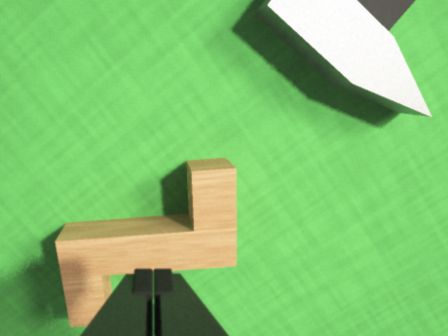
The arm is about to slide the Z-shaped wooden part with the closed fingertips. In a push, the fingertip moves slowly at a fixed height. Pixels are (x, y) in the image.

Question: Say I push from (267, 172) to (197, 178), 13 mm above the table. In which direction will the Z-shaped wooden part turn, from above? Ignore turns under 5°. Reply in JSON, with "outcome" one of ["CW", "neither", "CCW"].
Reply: {"outcome": "CCW"}
